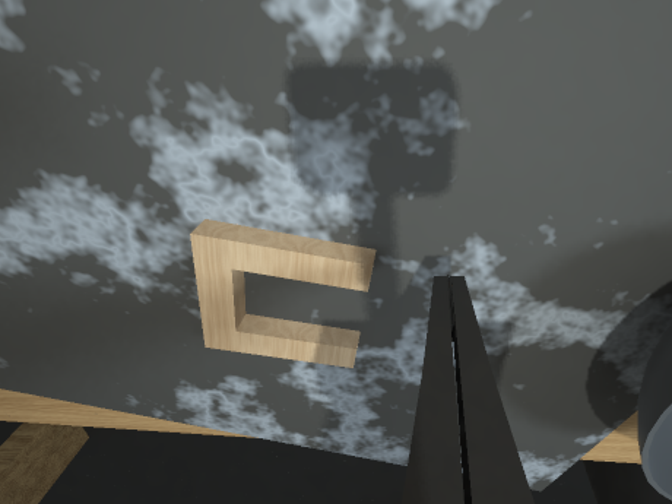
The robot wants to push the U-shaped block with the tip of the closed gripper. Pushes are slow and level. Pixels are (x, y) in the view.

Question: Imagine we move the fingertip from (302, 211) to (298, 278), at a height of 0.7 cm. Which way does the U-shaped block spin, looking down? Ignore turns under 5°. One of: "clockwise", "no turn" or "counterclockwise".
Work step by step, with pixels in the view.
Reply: In the view, it goes mostly down.
The center of mass is at (273, 298).
The push's line passes right of the center of mass.
Pushing down, right of the center of mass, turns it clockwise.
Answer: clockwise
